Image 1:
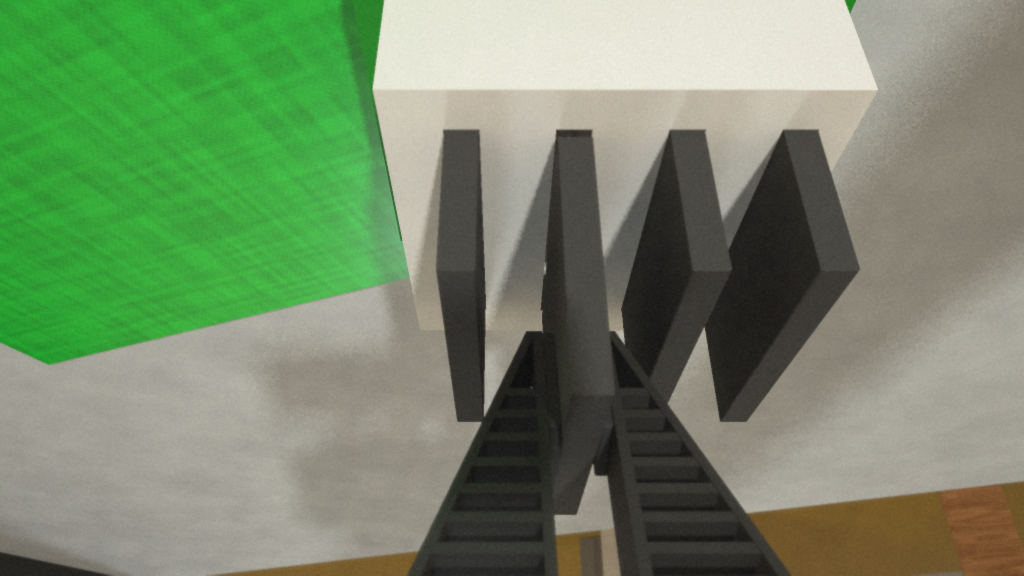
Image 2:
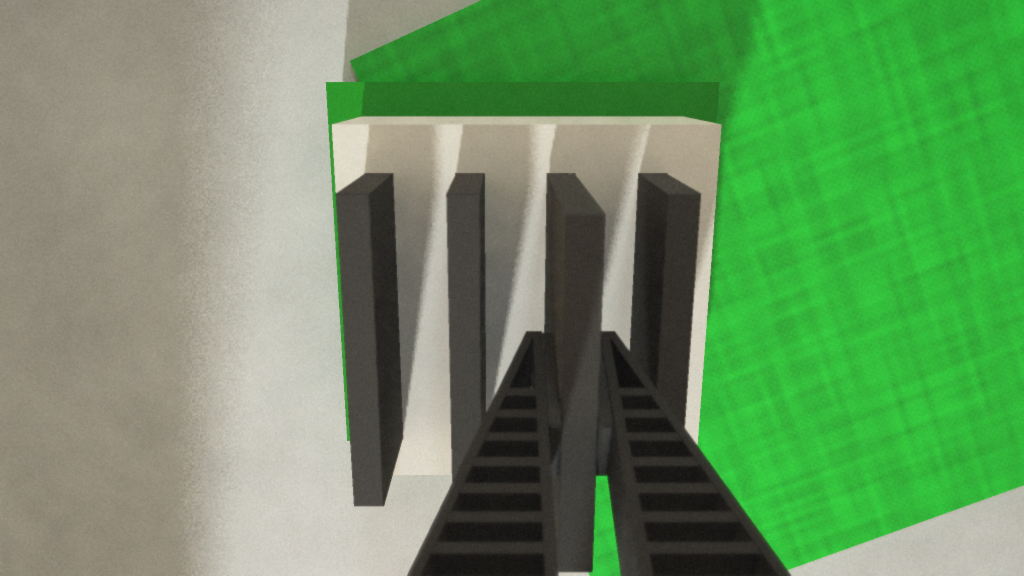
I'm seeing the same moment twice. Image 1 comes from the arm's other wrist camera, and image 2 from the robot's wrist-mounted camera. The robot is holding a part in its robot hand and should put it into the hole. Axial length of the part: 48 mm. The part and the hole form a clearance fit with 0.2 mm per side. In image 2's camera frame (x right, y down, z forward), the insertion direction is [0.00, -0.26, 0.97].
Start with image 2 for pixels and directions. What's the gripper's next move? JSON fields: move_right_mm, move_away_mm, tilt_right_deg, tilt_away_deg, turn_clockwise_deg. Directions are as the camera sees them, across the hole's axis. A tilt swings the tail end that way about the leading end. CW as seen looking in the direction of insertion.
{"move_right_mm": 0.1, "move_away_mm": 0.0, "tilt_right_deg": 0, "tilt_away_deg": 0, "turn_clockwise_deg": 0}
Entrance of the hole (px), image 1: [562, 235]
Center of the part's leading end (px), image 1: [563, 240]
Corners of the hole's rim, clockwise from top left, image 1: [556, 129], [592, 129], [566, 310], [540, 310]
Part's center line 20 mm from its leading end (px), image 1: [567, 325]
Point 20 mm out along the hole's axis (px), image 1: [566, 319]
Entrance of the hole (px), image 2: [558, 312]
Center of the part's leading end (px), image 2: [558, 314]
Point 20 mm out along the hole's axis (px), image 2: [565, 343]
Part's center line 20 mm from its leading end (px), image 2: [565, 345]
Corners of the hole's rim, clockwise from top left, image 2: [546, 172], [576, 172], [569, 439], [542, 439]
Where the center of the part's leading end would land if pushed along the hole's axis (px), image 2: [557, 312]
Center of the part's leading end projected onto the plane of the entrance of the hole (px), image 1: [562, 235]

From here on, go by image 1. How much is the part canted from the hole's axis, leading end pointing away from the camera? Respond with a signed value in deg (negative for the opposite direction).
0
